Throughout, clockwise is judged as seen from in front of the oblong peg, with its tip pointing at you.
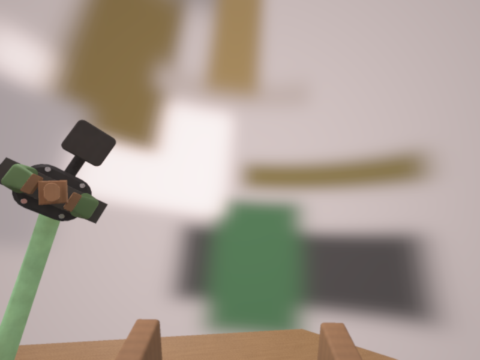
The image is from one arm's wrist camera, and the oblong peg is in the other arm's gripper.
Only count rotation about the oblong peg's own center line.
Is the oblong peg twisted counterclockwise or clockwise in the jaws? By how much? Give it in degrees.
32 degrees counterclockwise
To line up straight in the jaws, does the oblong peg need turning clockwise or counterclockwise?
Clockwise
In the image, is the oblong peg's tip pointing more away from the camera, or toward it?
Toward
